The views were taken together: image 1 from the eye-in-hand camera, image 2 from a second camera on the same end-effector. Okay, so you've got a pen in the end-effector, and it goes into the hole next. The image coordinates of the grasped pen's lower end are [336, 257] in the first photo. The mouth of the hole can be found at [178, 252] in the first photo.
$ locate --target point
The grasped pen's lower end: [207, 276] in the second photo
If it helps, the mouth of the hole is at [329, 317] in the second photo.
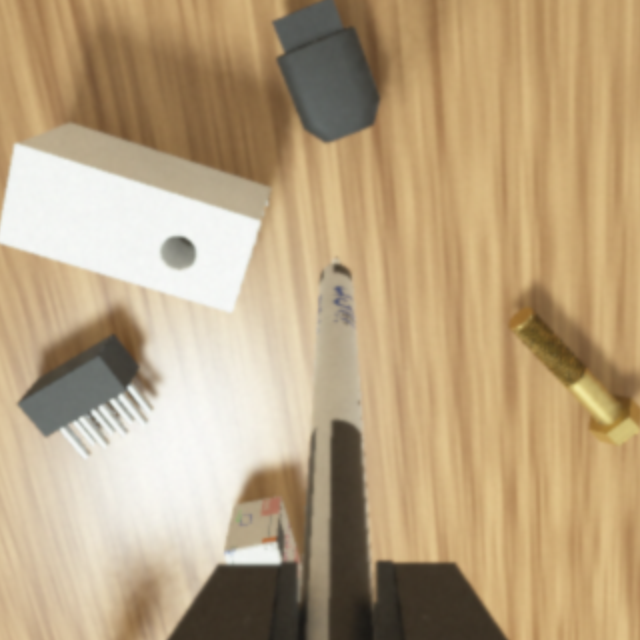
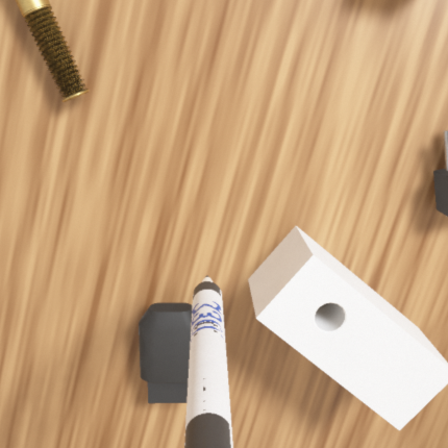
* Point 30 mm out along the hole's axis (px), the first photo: [151, 293]
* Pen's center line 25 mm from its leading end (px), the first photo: [336, 292]
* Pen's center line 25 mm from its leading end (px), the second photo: [207, 305]
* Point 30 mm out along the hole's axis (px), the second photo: [350, 358]
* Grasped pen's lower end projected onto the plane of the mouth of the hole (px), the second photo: [207, 272]
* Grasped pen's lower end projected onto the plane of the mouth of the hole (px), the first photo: [336, 252]
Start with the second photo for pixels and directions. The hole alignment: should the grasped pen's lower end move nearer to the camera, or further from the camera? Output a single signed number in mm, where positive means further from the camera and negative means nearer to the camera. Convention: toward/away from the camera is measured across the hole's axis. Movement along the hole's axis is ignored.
25.7
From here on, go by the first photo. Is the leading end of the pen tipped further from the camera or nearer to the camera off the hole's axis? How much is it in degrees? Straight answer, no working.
0 degrees
